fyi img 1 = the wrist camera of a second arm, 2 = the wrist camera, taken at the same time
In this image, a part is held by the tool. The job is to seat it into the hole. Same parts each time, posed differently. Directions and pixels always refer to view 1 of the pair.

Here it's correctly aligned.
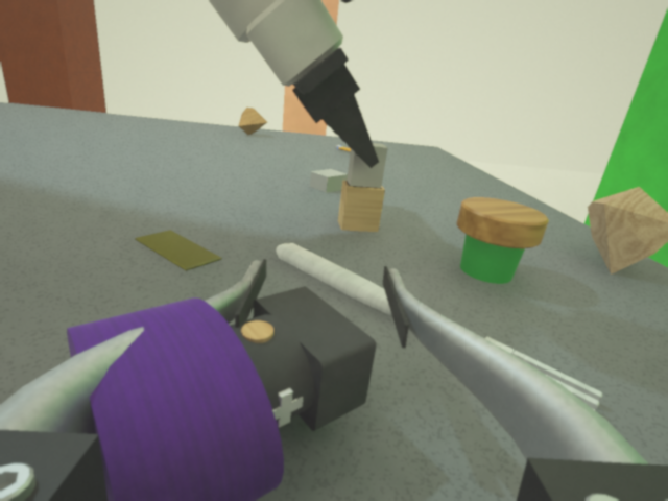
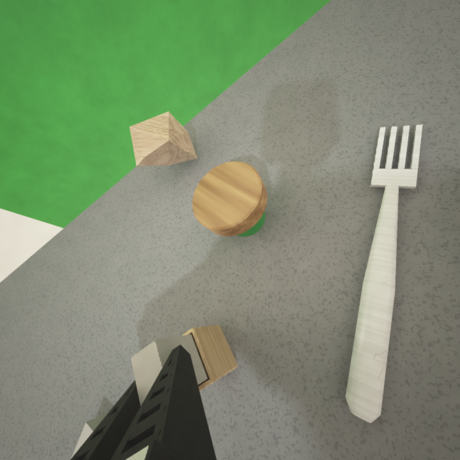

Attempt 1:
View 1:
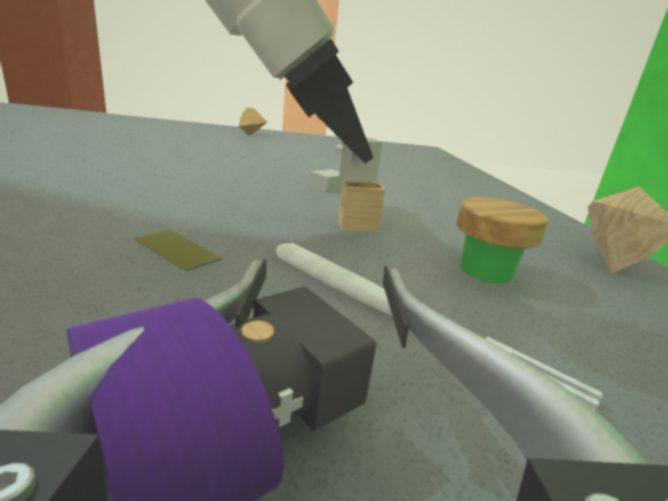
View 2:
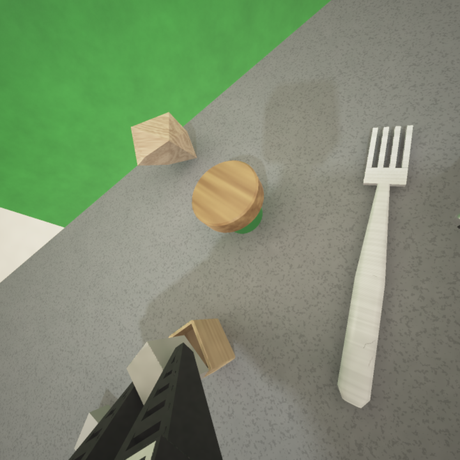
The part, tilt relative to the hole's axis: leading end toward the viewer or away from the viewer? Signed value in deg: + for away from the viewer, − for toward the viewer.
0
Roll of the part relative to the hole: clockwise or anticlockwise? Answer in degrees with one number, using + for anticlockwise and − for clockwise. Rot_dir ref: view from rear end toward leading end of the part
+17

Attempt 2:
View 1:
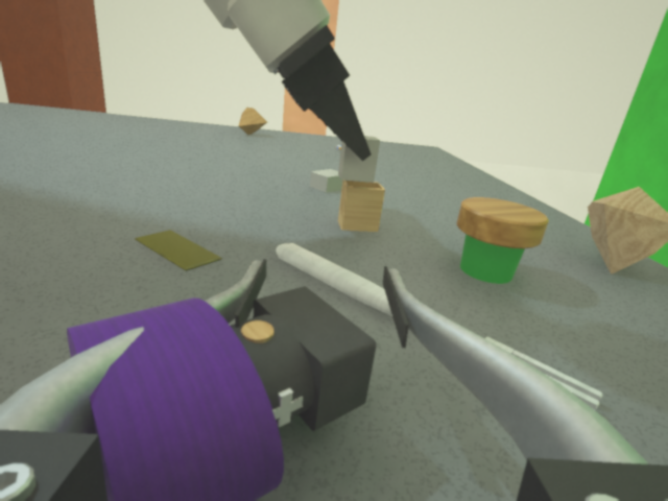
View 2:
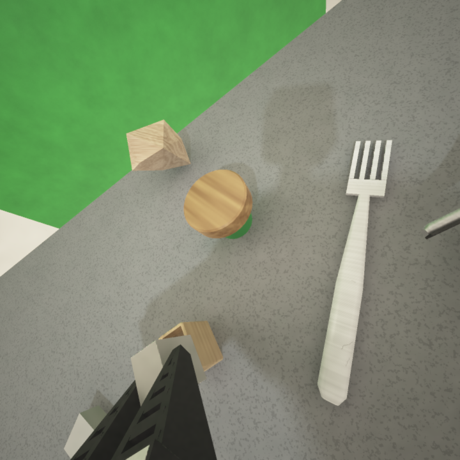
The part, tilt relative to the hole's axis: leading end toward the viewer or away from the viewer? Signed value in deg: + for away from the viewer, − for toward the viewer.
0
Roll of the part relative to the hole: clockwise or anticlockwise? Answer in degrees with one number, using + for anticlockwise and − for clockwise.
0

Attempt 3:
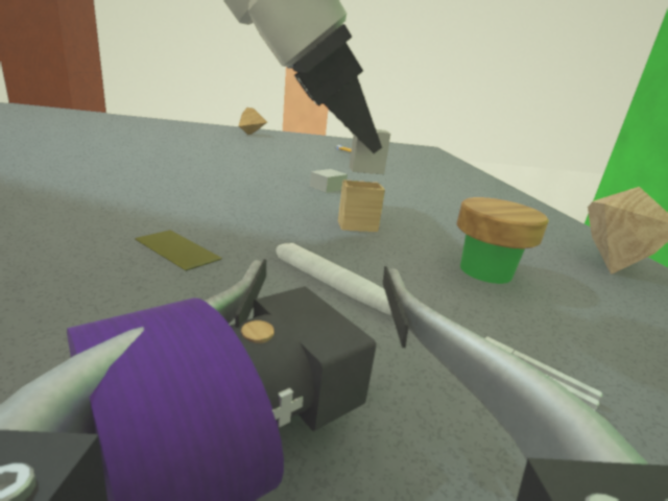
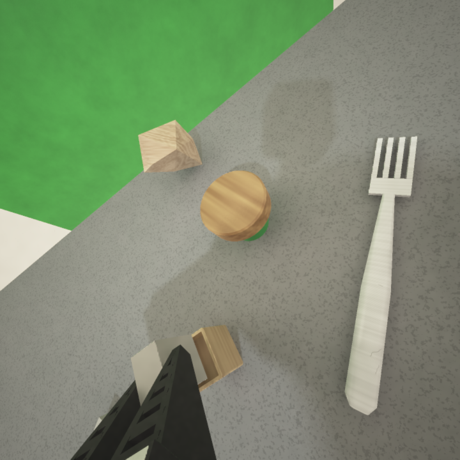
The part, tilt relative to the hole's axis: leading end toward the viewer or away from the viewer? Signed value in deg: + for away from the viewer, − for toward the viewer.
0
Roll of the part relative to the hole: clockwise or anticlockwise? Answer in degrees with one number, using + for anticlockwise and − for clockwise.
0

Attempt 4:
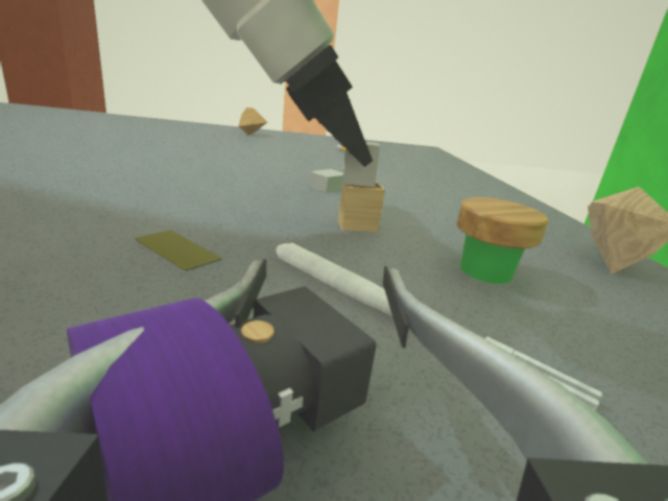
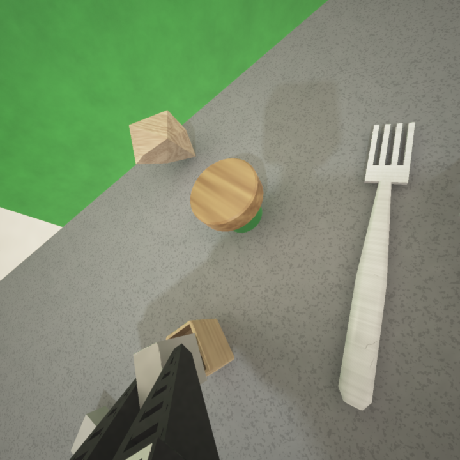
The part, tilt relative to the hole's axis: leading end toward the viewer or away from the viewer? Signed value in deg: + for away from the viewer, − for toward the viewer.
-2
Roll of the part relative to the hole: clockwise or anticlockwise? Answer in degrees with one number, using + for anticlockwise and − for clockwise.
-8

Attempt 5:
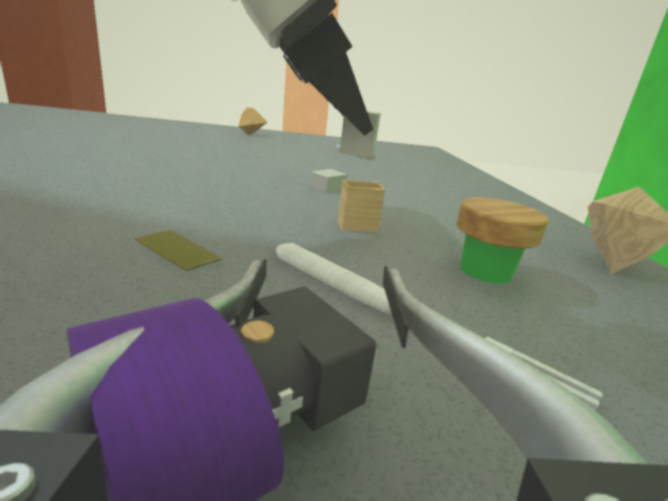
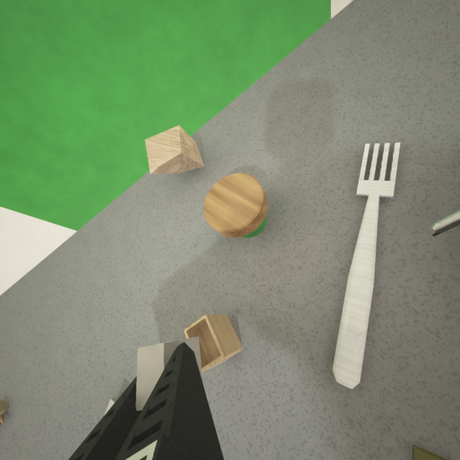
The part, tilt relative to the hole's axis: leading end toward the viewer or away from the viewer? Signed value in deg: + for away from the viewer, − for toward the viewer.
0
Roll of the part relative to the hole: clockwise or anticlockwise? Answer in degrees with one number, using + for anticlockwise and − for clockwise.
-21
